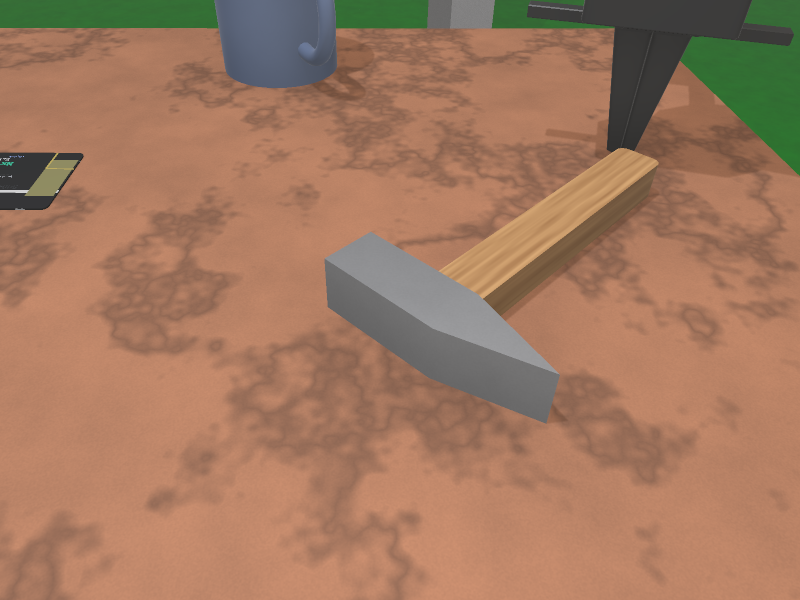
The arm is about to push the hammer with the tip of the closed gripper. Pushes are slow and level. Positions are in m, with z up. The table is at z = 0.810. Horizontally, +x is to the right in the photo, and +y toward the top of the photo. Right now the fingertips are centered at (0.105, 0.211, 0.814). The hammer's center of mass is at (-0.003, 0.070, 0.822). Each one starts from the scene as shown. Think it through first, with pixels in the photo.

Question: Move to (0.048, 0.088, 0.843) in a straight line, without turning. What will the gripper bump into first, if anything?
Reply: Path of the gripper's tip: (619, 149) to (573, 235)
Height above the table: 0.004 m to 0.033 m
After 0.022 m, a finger hits the hammer at (623, 148).
Answer: The hammer

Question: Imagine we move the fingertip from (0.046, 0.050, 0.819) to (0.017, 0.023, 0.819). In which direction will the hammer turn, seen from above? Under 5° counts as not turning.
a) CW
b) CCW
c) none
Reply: Center of mass: (435, 306)
Path: (575, 351) to (503, 411)
Looking along the push, its line passes 0.048 m left of the center of mass.
Pushing on the left turns it clockwise.
Answer: a

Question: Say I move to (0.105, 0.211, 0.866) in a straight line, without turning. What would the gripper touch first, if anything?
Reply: Path of the gripper's tip: (619, 149) to (645, 55)
Height above the table: 0.004 m to 0.056 m
Nothing is in the way.
Answer: Nothing

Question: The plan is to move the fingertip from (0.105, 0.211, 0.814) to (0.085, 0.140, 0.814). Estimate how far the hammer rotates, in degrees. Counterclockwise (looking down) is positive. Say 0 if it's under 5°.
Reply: Center of mass: (435, 306)
Path: (619, 149) to (617, 221)
Looking along the push, its line passes 0.067 m left of the center of mass.
Pushing on the left turns it clockwise.
Answer: -10

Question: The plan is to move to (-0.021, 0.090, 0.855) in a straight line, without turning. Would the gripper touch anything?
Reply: Path of the gripper's tip: (619, 149) to (392, 200)
Height above the table: 0.004 m to 0.045 m
Nothing is in the way.
Answer: No.
